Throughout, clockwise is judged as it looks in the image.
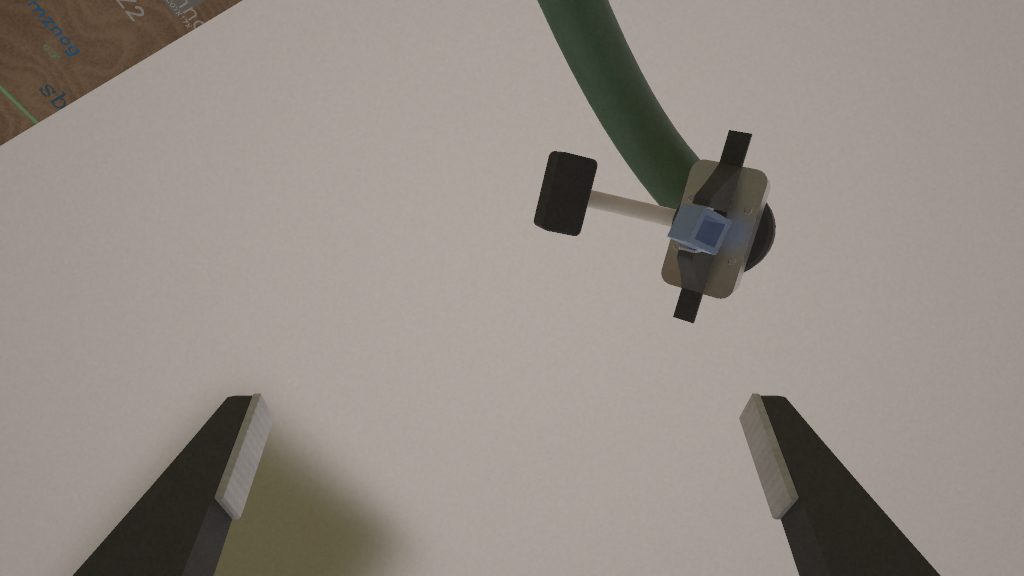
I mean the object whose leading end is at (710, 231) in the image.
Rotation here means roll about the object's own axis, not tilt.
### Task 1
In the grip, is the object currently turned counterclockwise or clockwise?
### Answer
clockwise

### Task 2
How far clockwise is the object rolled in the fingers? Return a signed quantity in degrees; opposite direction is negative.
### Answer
11
